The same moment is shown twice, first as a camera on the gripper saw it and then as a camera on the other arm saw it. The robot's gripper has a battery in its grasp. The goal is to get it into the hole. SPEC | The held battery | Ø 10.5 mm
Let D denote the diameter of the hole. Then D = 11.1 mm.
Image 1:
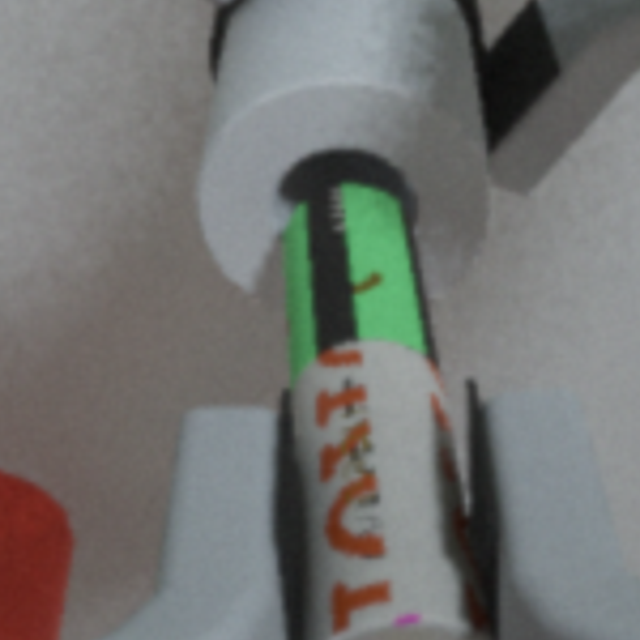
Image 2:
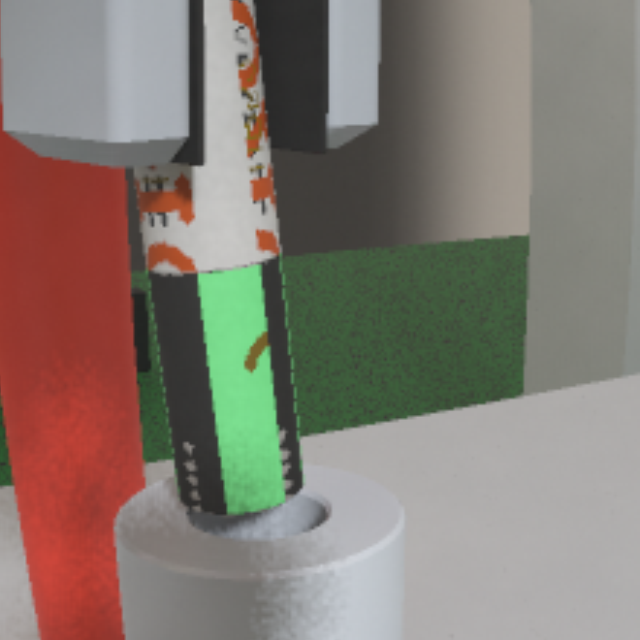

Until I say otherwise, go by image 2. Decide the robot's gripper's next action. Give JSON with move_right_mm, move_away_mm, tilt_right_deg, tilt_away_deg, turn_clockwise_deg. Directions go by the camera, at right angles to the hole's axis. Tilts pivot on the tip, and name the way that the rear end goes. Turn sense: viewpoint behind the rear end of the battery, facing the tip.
{"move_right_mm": 1.4, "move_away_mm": -1.3, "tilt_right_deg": 4, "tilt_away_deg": 1, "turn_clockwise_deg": 0}
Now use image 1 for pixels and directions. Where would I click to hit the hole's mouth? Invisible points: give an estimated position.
[343, 210]
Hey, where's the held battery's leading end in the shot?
[348, 237]
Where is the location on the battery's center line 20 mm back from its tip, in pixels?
[368, 402]
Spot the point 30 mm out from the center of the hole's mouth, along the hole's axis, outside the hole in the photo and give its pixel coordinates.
[338, 465]
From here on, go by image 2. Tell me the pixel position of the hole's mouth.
[259, 510]
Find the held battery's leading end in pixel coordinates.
[241, 491]
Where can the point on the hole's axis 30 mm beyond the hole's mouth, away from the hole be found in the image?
[245, 138]
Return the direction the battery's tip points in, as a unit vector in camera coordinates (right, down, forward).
[0.11, 0.96, 0.26]
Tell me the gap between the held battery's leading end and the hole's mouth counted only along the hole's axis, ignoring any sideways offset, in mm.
1.2
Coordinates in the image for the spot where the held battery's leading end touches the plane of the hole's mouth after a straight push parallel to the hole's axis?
[242, 504]
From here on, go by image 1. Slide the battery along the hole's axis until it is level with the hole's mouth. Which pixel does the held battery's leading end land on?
[348, 229]
